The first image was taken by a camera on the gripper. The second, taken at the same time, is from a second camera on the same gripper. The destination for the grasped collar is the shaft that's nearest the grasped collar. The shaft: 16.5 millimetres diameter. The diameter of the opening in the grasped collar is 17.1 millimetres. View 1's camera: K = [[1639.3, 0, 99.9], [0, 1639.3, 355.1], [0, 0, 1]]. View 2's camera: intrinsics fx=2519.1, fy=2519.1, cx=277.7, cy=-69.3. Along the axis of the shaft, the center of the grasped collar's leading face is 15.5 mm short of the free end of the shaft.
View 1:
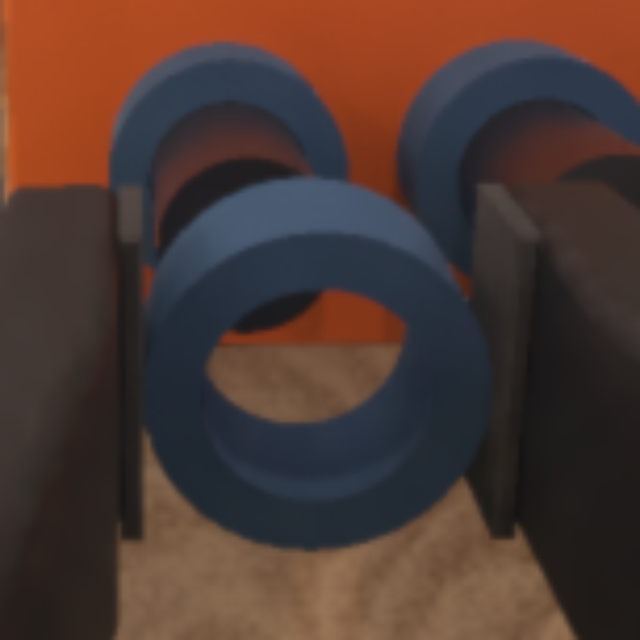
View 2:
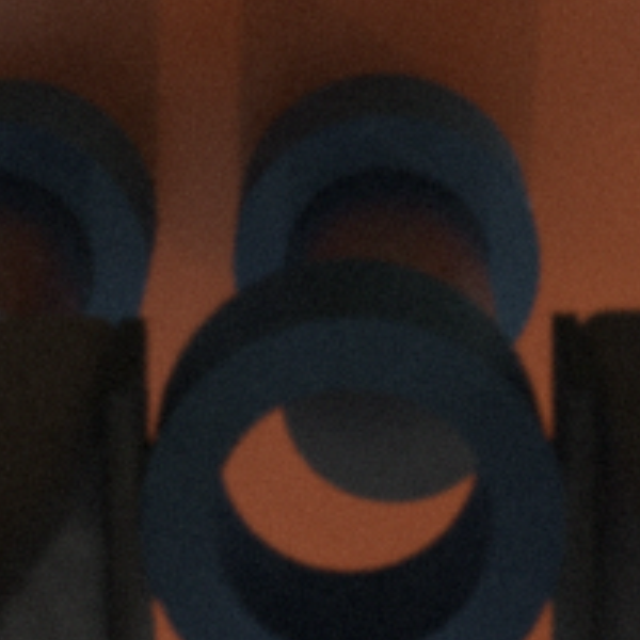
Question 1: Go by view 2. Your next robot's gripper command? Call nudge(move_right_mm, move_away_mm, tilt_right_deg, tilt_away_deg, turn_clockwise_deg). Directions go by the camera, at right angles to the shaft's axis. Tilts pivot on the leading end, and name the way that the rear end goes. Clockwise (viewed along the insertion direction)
nudge(3.3, 3.0, -1, 4, 0)
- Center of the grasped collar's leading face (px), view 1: [300, 328]
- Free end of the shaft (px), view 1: [247, 247]
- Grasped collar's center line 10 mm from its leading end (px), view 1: [311, 376]
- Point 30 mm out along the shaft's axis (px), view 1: [275, 349]
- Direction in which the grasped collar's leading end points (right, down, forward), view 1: [0.03, -0.38, 0.93]
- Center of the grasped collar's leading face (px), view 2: [348, 446]
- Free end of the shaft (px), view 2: [394, 397]
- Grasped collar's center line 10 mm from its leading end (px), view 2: [351, 500]
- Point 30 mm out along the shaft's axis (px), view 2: [405, 588]
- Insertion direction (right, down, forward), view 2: [0.02, -0.20, 0.98]
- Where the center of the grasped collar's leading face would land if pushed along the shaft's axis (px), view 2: [347, 359]
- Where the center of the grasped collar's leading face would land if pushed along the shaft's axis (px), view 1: [283, 278]
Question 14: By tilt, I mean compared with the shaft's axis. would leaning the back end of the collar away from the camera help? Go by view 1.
no
